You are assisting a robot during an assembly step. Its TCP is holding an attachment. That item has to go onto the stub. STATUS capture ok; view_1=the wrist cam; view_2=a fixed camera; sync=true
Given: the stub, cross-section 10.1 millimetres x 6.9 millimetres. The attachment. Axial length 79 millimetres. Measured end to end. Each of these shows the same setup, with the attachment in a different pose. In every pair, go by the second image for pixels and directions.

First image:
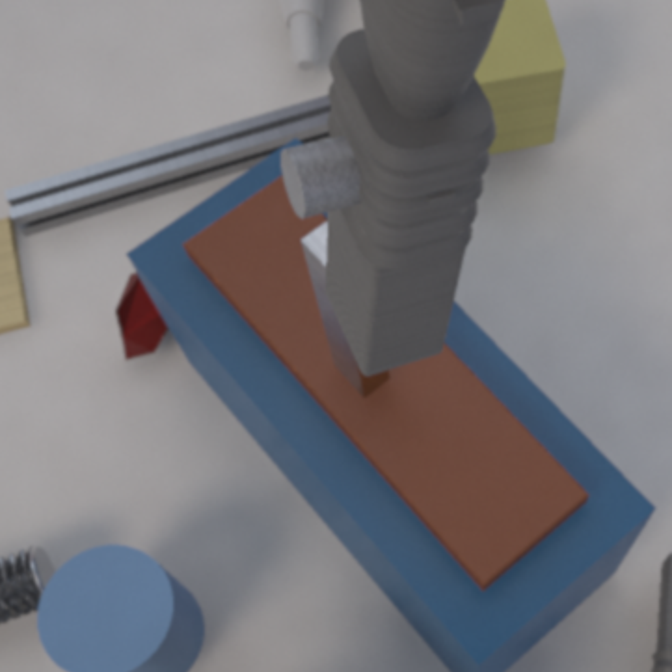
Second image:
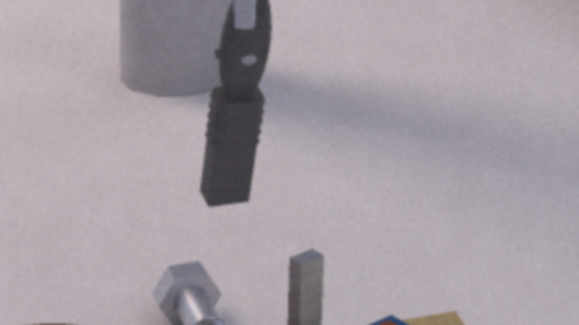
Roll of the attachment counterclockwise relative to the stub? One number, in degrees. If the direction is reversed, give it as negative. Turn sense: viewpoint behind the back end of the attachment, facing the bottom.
-17
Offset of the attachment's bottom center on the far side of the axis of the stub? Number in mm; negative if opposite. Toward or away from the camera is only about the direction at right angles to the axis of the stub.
-8.4
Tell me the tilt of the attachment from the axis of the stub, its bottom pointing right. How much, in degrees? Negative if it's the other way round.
-6
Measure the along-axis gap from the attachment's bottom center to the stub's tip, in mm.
28.8 mm

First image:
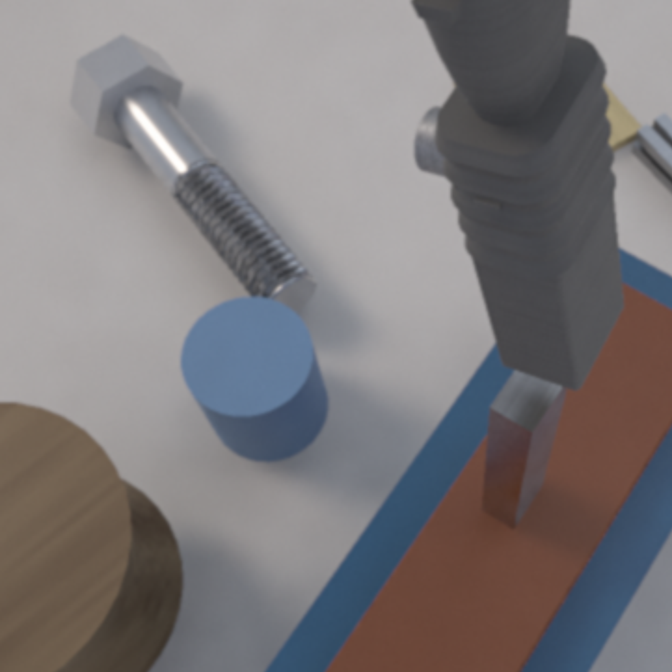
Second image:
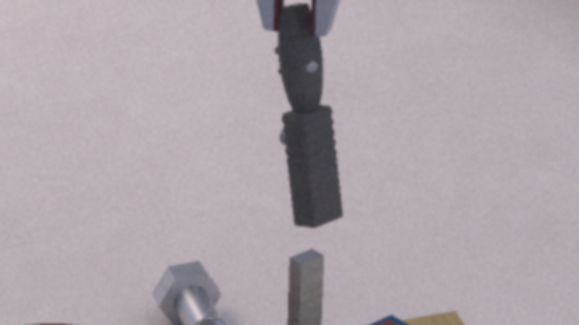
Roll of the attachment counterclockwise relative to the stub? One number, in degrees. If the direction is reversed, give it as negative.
5
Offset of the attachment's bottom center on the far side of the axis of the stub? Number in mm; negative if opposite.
0.9
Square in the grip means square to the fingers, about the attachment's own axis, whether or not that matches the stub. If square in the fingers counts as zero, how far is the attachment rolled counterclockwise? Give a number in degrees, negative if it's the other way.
-28
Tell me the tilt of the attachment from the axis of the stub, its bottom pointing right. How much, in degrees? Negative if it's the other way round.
8
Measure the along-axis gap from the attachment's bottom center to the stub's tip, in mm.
13.4 mm
